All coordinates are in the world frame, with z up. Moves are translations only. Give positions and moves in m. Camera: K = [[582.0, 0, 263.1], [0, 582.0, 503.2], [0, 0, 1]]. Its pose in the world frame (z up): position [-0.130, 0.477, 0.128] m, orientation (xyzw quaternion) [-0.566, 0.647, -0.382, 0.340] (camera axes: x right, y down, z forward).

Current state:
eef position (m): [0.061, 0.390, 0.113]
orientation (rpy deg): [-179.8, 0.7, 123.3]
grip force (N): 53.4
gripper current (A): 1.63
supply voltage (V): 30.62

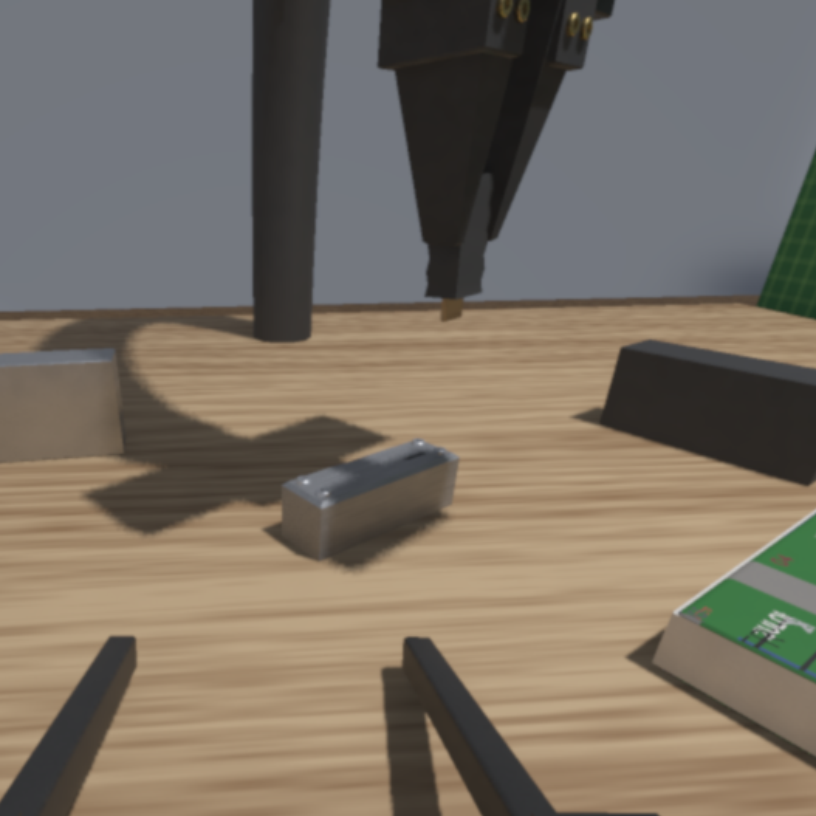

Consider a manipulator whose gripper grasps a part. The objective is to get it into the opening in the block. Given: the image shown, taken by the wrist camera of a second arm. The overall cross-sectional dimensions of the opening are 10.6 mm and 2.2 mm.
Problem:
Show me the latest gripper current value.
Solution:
1.63 A
